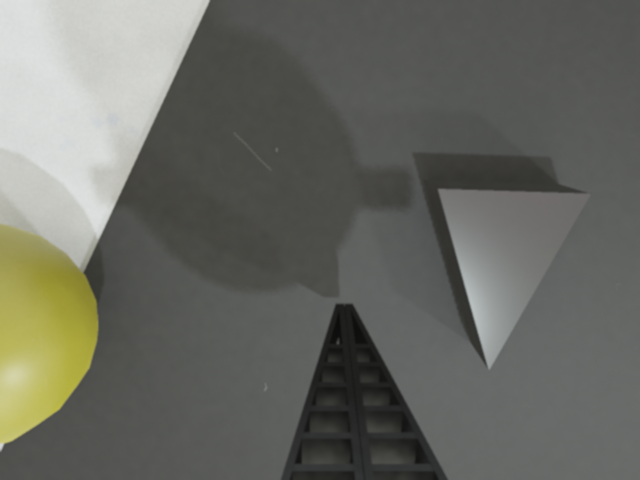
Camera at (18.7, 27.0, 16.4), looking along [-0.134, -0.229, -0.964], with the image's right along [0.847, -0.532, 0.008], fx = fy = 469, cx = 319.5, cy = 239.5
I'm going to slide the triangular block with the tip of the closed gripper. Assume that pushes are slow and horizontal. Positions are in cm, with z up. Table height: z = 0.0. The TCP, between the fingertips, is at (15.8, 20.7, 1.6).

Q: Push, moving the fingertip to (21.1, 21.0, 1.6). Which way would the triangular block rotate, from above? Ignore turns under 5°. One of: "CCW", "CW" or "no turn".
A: CW

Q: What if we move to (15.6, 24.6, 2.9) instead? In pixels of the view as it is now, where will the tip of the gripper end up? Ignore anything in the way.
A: (271, 239)

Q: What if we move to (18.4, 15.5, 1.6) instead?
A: (478, 393)

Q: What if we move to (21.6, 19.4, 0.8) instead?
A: (501, 255)
